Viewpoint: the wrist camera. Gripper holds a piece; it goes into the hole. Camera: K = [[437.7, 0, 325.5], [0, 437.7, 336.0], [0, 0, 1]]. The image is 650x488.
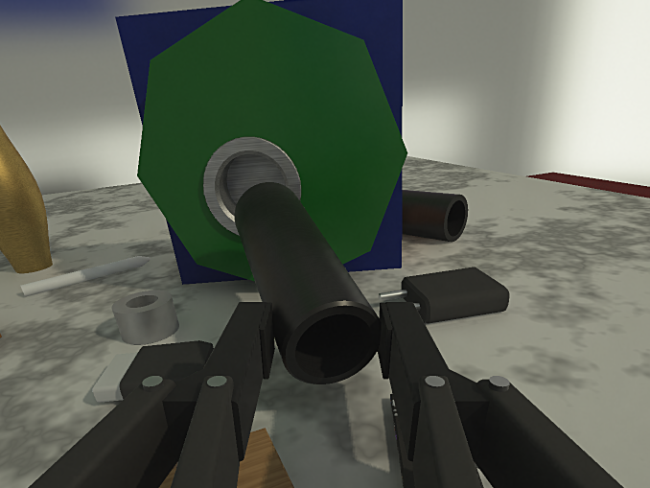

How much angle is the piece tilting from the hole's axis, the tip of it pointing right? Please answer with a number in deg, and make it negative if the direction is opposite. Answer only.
-17

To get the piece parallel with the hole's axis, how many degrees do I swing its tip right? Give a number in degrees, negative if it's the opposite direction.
17

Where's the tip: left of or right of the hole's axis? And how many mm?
11.4 mm right

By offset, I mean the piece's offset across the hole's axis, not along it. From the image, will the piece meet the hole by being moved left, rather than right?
Yes

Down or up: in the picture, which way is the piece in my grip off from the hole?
down

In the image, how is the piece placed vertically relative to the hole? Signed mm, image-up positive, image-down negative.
-8.6 mm

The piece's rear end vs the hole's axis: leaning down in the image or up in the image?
Down

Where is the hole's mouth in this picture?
[252, 190]

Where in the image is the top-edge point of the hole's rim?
[249, 154]

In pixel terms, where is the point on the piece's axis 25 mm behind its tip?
[279, 236]

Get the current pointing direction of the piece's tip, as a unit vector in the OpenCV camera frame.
[-0.29, -0.60, 0.74]

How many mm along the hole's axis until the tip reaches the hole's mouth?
Hard to tell when looking along the axis: roughly 0 to 27 mm. A side view would help.

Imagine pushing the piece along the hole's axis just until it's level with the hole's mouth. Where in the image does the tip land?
[273, 206]

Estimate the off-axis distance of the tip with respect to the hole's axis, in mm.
14.3
